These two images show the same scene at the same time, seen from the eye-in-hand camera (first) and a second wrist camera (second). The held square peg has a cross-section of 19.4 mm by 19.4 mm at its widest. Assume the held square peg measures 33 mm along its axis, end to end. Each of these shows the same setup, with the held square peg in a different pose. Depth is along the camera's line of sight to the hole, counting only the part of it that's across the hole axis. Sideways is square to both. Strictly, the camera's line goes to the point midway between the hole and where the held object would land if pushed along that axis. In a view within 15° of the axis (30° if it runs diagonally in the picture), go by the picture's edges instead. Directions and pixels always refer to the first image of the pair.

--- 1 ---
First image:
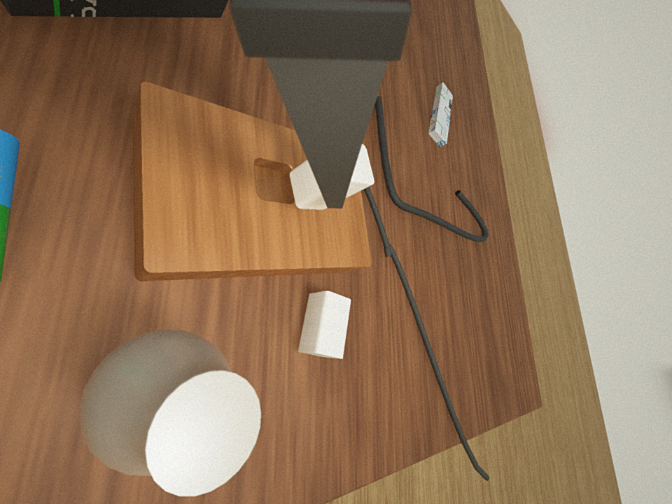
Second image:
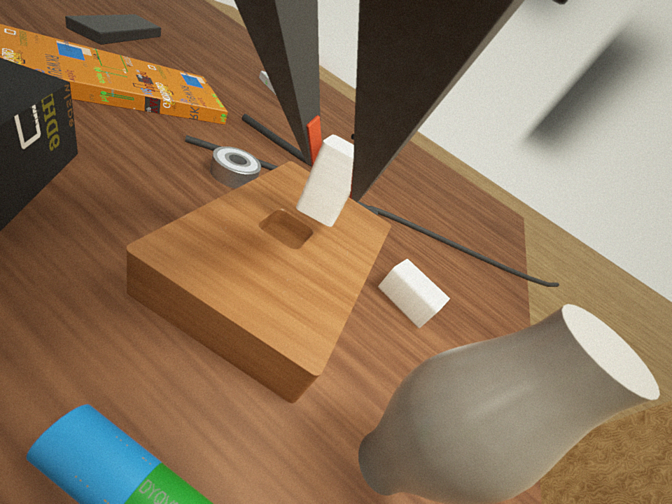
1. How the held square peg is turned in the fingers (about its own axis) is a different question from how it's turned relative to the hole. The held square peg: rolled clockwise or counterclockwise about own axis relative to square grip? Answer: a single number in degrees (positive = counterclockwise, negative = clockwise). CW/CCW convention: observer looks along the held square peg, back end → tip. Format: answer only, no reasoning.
17

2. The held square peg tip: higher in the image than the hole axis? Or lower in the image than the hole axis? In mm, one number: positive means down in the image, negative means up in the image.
13.0

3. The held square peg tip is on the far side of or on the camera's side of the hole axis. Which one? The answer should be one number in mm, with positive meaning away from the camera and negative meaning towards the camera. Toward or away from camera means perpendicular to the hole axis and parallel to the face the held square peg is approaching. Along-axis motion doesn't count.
4.4

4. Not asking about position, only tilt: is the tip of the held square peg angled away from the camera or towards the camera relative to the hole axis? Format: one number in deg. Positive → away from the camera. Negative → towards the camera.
-4
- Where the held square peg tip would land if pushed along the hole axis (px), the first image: x=296, y=198

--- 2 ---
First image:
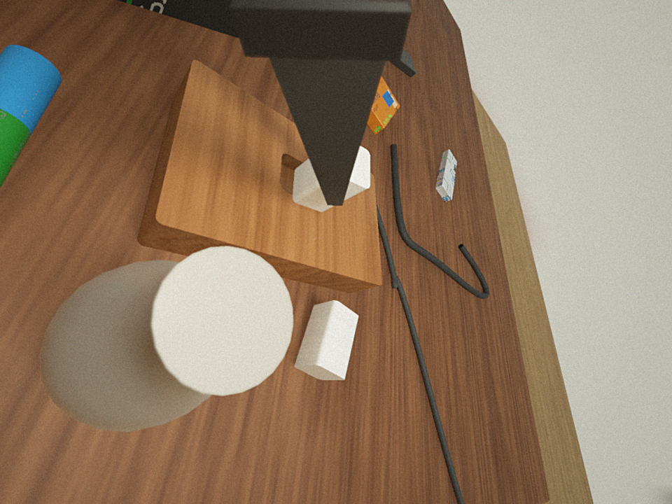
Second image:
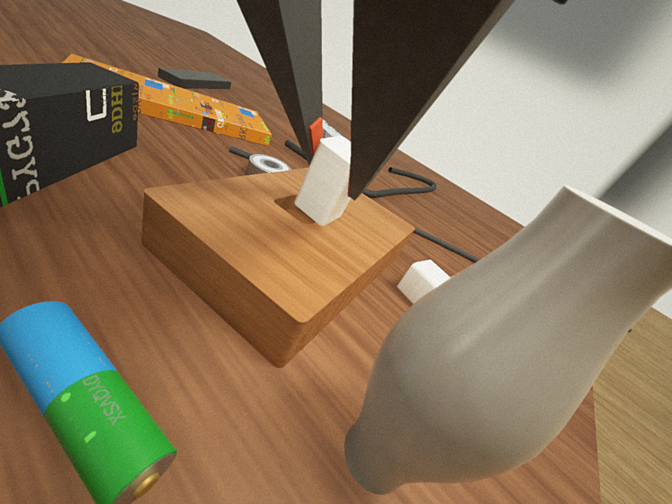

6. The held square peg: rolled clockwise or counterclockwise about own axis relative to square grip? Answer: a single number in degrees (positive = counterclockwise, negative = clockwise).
0

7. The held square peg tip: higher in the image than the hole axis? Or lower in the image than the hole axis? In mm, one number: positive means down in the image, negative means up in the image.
7.7

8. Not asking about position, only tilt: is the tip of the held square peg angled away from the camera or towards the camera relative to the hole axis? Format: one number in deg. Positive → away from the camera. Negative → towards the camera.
8
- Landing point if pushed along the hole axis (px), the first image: x=307, y=191

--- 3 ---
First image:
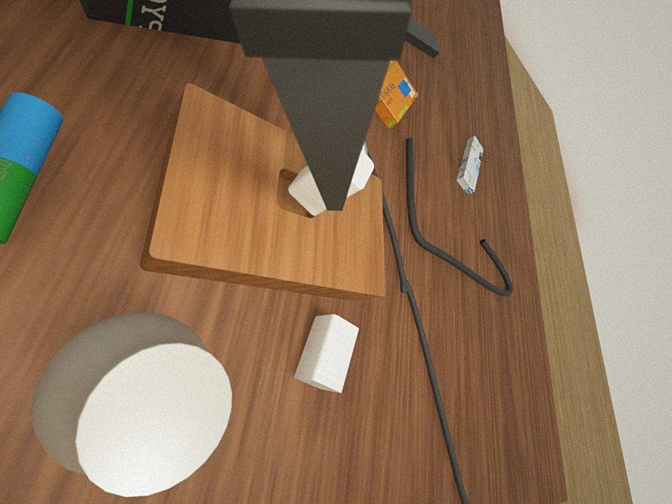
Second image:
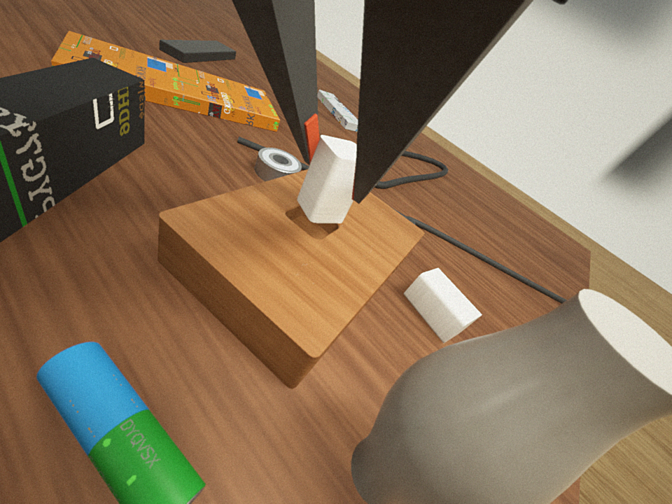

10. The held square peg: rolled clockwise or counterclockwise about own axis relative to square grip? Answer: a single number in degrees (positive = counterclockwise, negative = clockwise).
-28

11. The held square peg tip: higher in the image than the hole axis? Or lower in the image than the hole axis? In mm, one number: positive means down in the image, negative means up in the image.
2.6

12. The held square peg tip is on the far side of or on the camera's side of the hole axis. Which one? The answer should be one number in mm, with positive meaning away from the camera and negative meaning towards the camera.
3.3

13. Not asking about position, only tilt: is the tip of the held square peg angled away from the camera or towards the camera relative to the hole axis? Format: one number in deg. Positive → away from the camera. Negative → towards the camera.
-2
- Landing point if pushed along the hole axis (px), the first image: x=305, y=194

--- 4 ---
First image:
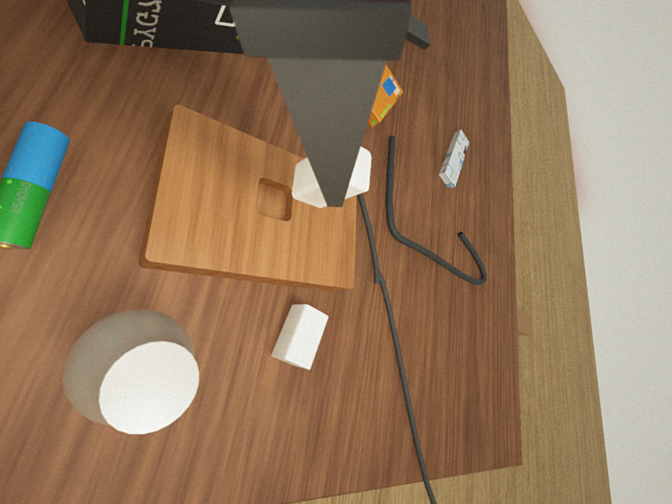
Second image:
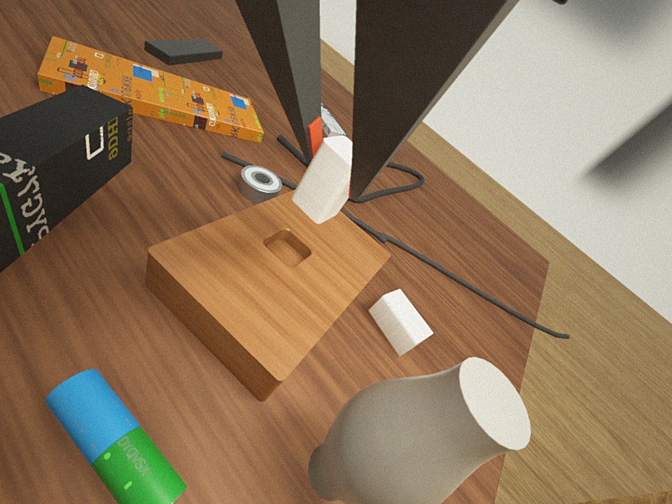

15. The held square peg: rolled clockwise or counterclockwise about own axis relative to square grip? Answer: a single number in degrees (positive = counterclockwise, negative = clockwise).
0

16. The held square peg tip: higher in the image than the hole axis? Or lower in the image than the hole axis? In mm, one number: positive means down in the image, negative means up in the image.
3.1

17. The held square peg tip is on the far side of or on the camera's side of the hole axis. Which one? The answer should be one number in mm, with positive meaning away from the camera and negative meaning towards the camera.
2.6

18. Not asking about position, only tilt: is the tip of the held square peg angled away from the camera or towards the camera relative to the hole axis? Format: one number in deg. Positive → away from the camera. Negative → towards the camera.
2
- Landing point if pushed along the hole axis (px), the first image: x=282, y=202

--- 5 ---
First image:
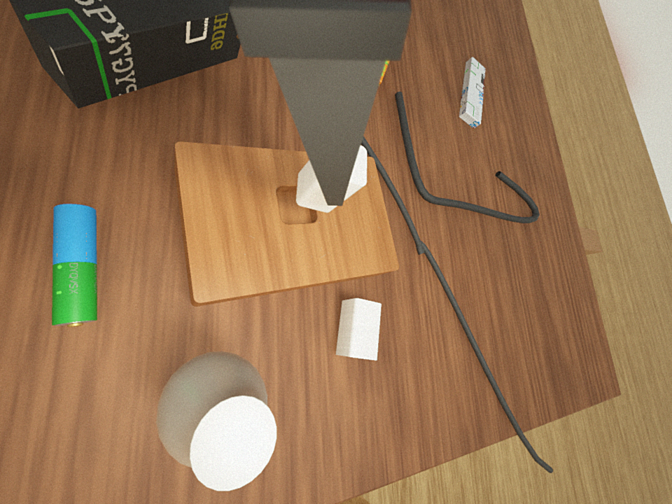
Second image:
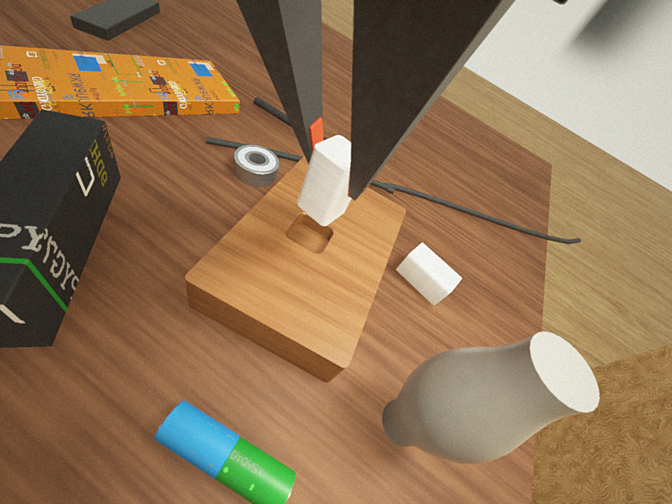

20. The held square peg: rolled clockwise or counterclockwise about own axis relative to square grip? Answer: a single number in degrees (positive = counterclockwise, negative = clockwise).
0

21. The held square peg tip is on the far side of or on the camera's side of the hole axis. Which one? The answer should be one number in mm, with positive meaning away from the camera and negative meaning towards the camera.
2.2

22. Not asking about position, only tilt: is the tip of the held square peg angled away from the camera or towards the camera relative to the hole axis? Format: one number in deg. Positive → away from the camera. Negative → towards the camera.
0
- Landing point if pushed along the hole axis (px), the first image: x=302, y=204

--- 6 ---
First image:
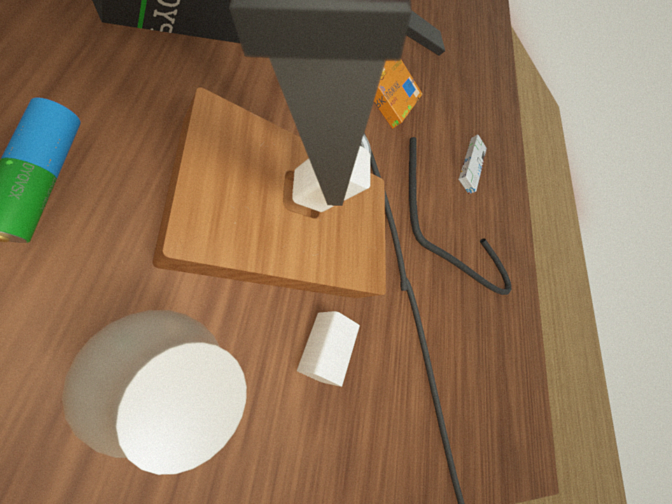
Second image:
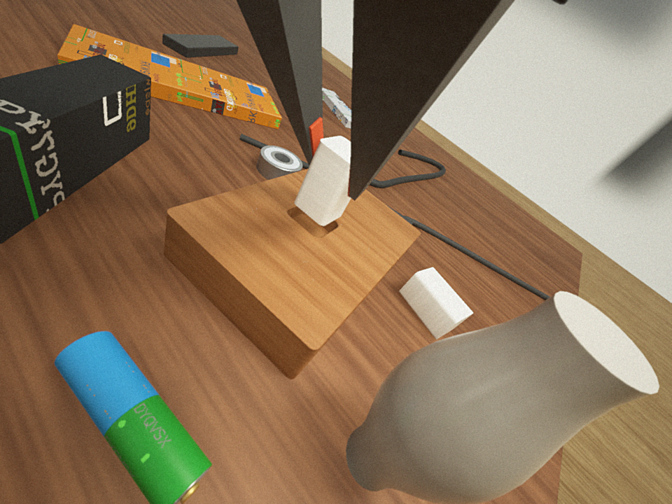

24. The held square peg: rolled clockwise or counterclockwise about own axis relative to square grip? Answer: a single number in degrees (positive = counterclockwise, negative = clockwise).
0

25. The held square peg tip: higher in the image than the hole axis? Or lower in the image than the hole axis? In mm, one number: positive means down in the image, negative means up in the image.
0.0

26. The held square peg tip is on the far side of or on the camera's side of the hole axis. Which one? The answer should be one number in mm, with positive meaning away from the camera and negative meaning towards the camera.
0.0

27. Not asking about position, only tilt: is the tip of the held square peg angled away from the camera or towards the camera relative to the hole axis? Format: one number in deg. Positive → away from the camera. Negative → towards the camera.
0
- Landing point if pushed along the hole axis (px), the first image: x=303, y=194
